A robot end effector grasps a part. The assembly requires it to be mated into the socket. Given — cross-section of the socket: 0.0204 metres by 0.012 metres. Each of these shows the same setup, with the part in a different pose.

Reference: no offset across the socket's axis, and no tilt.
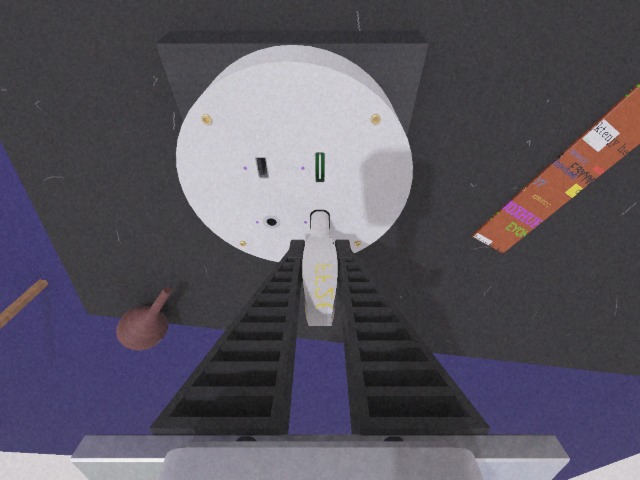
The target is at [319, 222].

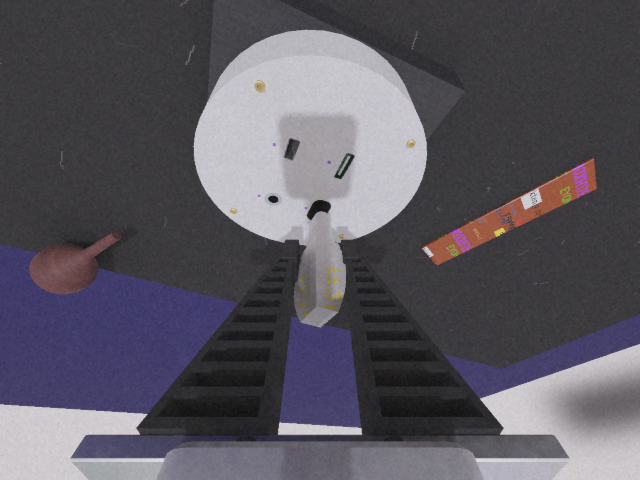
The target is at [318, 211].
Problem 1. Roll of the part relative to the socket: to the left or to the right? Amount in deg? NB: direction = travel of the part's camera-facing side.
Right, 7 degrees
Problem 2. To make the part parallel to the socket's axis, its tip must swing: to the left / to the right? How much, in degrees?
Left, 1 degree
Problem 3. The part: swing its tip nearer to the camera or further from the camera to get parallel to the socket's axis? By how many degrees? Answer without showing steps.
Nearer, 7 degrees
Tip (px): [319, 222]
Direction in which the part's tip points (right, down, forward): [0.00, -0.72, 0.70]

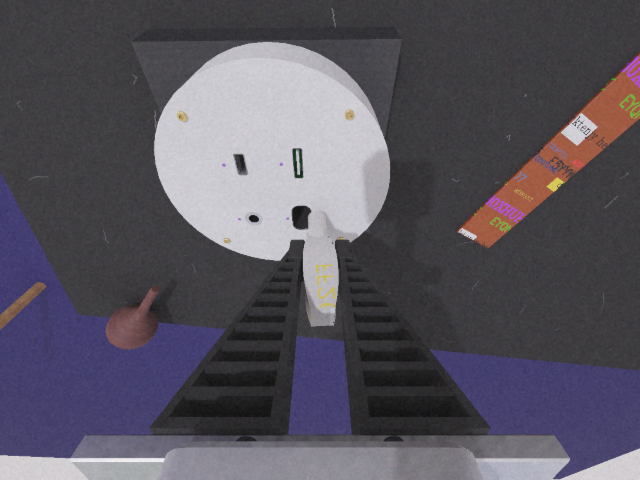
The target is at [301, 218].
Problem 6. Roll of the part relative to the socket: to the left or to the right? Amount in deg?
0 degrees
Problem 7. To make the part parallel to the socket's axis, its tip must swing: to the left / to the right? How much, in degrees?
Right, 2 degrees
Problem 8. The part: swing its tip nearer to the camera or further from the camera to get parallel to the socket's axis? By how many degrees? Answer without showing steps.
0 degrees
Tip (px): [316, 222]
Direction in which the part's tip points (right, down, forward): [-0.05, -0.72, 0.69]

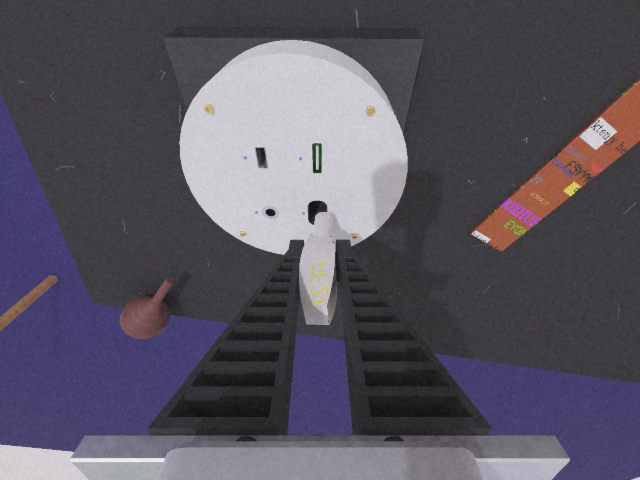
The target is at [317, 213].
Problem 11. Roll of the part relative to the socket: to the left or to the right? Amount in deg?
Left, 5 degrees
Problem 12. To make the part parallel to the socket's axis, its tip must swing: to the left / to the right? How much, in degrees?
Left, 2 degrees
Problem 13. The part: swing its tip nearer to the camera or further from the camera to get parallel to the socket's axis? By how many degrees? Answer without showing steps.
Nearer, 1 degree
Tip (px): [324, 223]
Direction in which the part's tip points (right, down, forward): [0.07, -0.69, 0.72]

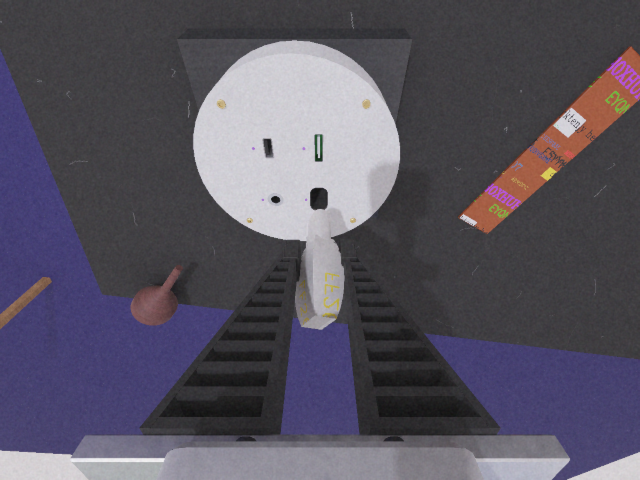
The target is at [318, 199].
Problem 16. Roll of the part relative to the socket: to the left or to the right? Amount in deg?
Right, 24 degrees
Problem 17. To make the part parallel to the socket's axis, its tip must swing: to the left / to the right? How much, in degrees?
0 degrees
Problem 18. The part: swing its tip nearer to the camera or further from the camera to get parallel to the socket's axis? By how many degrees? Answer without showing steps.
Further, 8 degrees
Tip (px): [318, 218]
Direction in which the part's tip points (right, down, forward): [0.00, -0.81, 0.59]

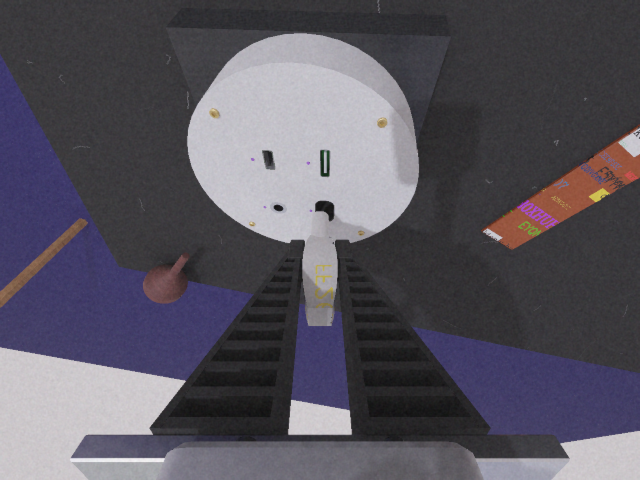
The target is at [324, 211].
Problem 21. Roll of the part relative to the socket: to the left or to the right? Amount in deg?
0 degrees
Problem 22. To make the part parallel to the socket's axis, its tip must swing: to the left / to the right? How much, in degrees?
Right, 6 degrees
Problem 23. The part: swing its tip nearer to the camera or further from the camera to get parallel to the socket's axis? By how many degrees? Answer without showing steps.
Nearer, 10 degrees
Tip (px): [319, 222]
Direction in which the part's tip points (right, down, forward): [0.00, -0.72, 0.70]

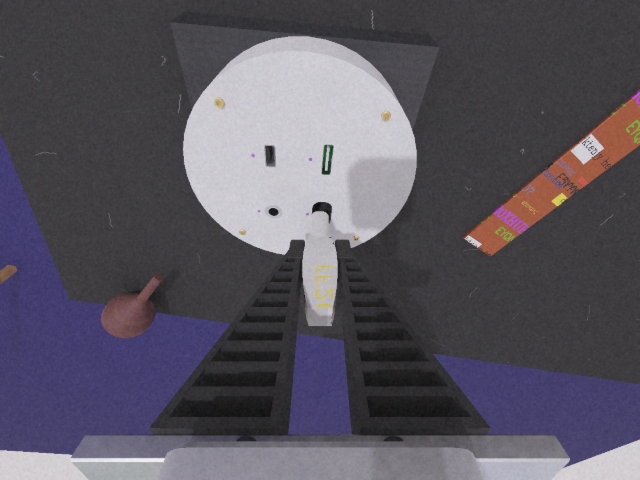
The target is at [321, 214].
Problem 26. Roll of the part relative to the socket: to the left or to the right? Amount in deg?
Left, 4 degrees
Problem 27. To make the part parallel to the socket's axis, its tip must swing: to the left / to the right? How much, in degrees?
0 degrees
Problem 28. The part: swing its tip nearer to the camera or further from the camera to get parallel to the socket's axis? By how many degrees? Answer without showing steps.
0 degrees
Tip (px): [319, 222]
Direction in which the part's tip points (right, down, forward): [0.00, -0.72, 0.69]

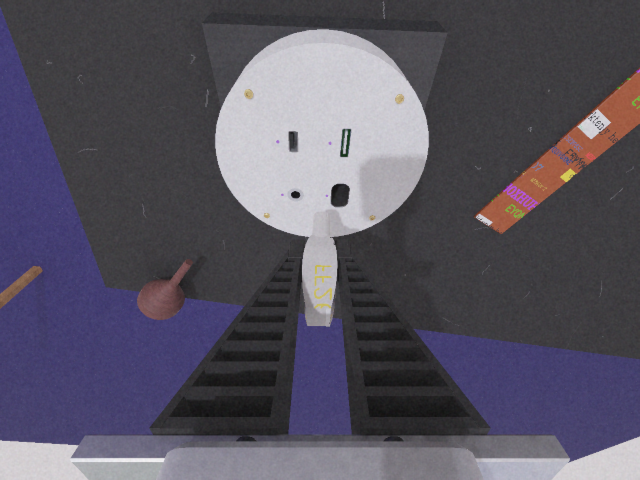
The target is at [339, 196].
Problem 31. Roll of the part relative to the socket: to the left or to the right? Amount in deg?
Left, 2 degrees
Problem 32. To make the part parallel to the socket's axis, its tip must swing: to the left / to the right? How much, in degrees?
Left, 2 degrees
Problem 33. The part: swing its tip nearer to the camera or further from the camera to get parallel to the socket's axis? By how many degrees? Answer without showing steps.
Nearer, 1 degree
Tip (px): [321, 222]
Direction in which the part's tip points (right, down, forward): [0.03, -0.72, 0.69]
